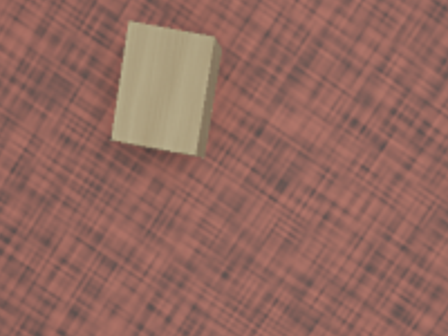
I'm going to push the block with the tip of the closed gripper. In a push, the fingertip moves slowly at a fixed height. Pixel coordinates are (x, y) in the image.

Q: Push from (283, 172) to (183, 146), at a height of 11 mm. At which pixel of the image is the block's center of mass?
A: (168, 93)

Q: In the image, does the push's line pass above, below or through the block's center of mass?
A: Below it

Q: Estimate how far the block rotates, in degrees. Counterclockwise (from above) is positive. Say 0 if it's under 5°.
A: -32
